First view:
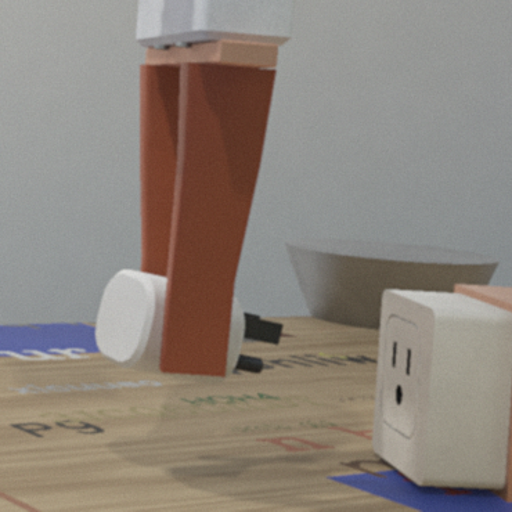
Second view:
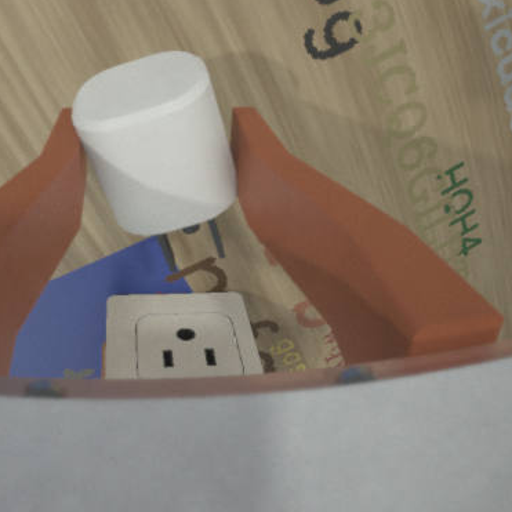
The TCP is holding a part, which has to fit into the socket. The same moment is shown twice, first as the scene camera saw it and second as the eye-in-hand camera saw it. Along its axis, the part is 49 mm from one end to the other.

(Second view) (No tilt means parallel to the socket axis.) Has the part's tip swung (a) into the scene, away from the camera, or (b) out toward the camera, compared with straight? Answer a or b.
a

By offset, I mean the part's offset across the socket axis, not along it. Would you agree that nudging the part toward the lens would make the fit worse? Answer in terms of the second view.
Yes

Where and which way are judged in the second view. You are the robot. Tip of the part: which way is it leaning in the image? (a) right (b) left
a

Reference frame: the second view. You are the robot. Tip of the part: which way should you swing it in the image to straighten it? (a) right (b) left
b
